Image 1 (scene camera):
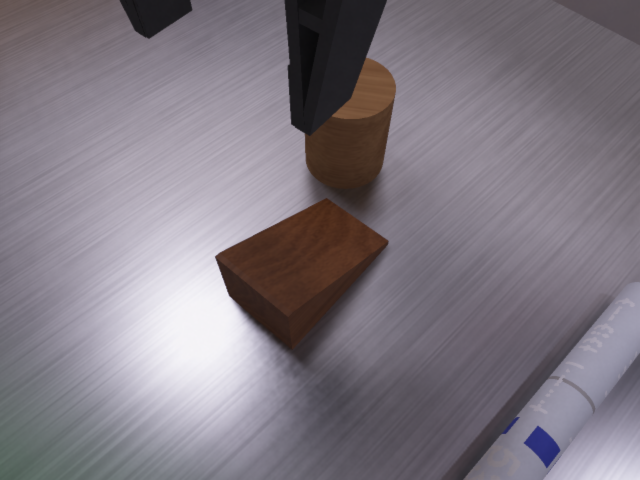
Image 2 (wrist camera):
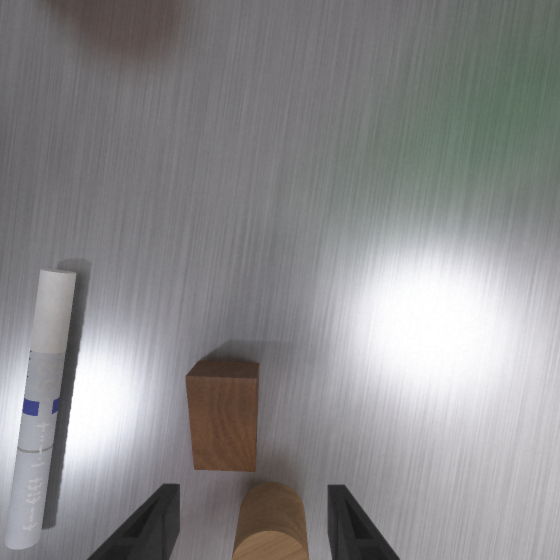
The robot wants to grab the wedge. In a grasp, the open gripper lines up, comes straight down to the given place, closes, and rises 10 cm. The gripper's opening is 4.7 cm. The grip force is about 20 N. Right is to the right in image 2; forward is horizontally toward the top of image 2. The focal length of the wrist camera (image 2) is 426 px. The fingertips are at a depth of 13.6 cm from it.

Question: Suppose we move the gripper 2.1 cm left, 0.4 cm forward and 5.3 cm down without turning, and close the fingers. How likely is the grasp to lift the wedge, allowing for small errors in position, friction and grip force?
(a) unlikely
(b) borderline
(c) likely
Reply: a

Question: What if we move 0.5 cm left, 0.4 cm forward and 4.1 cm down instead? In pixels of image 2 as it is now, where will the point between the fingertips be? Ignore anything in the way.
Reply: (248, 441)

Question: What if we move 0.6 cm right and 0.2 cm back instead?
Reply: (271, 512)
